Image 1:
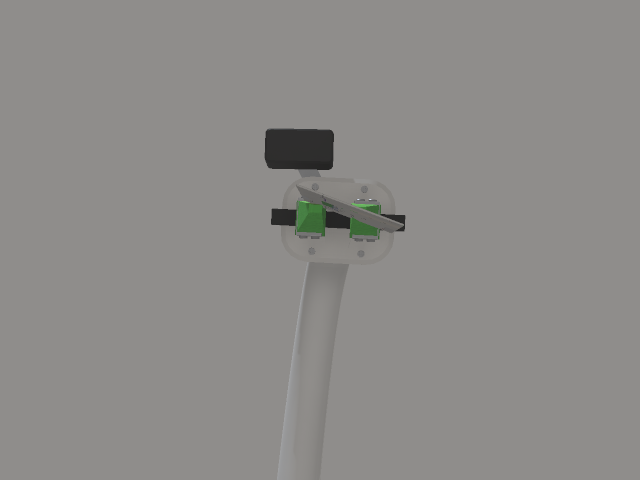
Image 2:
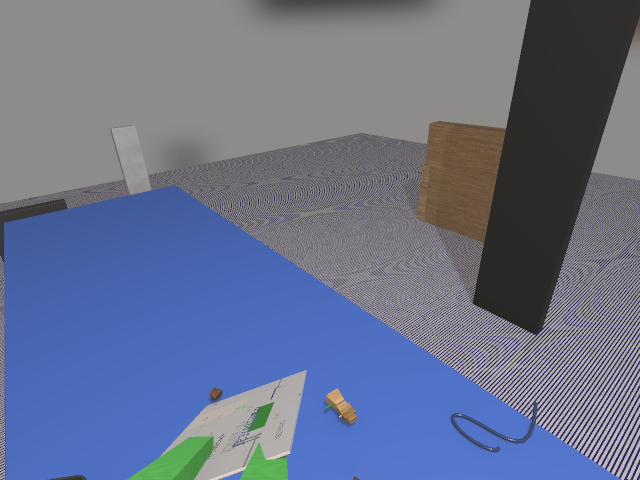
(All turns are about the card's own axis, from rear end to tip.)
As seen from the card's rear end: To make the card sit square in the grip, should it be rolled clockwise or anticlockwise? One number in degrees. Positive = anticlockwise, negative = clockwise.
-18

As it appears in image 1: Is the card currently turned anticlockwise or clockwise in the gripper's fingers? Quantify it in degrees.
clockwise, 18°

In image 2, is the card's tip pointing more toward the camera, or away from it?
away

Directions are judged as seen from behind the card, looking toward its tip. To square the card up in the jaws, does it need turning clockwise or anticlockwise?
clockwise
